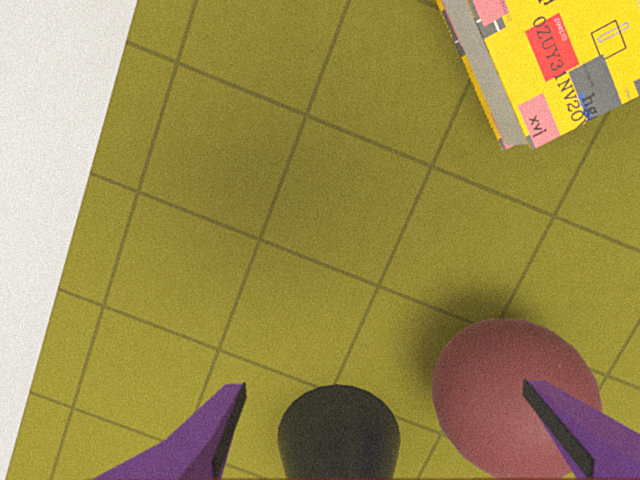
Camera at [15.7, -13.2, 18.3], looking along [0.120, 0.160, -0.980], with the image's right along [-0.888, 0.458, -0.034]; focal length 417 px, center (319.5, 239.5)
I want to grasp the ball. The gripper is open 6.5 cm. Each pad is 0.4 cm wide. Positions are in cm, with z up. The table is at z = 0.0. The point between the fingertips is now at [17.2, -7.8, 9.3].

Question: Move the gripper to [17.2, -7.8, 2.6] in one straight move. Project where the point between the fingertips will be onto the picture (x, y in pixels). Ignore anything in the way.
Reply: [363, 296]

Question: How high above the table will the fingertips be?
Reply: 2.6 cm

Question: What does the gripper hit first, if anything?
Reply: Nothing

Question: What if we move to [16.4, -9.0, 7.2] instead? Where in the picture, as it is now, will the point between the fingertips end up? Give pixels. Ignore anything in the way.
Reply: [381, 303]

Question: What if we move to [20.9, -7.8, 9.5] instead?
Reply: [243, 454]

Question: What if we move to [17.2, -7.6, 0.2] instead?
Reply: [362, 282]

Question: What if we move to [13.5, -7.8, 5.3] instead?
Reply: [472, 276]

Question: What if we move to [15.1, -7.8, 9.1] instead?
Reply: [459, 349]

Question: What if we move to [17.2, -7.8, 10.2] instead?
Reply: [387, 411]

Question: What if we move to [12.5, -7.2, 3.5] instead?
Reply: [490, 263]
